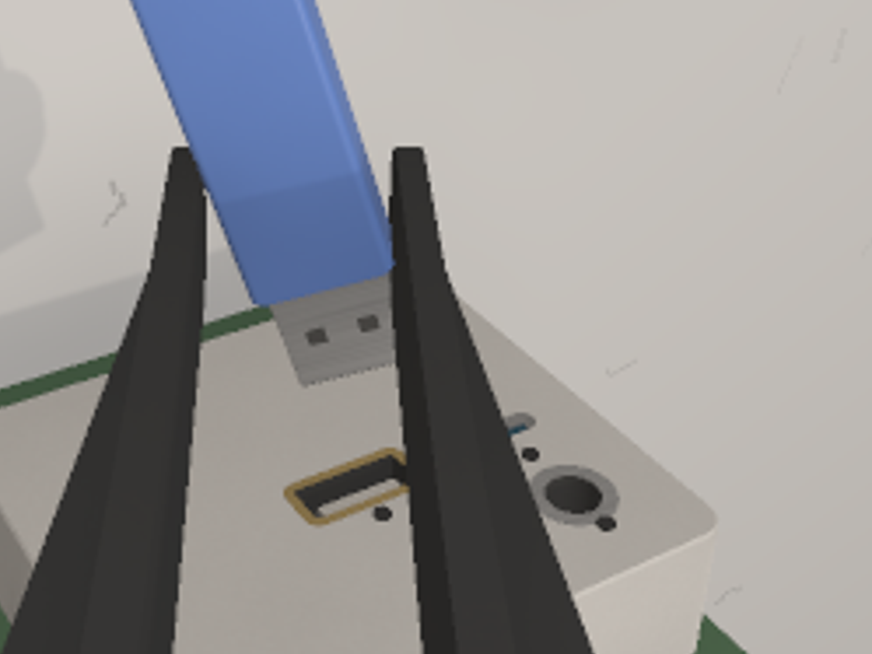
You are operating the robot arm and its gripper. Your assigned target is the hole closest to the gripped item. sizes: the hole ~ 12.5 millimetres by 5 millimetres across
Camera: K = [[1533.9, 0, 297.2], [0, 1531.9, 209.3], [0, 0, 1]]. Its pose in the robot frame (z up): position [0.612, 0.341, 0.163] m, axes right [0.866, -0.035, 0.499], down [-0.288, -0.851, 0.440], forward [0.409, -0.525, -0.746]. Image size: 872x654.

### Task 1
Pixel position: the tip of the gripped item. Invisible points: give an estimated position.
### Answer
(358, 360)
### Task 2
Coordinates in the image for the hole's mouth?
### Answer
(355, 485)
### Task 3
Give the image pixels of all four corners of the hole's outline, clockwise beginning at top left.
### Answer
(292, 491), (392, 453), (417, 480), (316, 520)
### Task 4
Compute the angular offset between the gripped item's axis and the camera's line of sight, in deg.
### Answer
53.8°
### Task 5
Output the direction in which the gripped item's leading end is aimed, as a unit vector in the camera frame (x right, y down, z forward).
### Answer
[0.30, 0.81, 0.50]
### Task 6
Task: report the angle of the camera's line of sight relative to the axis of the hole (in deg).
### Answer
49.3°
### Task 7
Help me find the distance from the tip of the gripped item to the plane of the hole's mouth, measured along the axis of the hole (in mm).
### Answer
16.3 mm
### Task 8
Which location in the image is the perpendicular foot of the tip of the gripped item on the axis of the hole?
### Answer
(358, 361)
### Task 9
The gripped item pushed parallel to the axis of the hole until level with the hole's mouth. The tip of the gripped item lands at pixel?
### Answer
(355, 484)
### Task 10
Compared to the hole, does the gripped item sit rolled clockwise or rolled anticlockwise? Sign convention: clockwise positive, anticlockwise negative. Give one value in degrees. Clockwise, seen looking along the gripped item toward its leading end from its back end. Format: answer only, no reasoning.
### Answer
30.0
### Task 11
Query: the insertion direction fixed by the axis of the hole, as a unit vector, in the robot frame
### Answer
[-0.04, -1.00, 0.00]
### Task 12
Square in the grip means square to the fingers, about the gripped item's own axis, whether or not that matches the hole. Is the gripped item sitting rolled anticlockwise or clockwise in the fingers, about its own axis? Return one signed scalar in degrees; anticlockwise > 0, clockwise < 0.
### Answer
0.2
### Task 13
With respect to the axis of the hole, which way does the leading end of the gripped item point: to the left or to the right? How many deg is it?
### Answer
right, 17.4°
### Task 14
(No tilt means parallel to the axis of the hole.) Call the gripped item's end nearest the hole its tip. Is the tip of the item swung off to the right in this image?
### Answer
Yes.
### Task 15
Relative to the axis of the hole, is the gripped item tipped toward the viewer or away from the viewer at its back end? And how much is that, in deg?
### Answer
toward, 2.2°
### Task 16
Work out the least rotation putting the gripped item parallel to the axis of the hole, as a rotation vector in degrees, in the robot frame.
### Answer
[8, 0, -16]
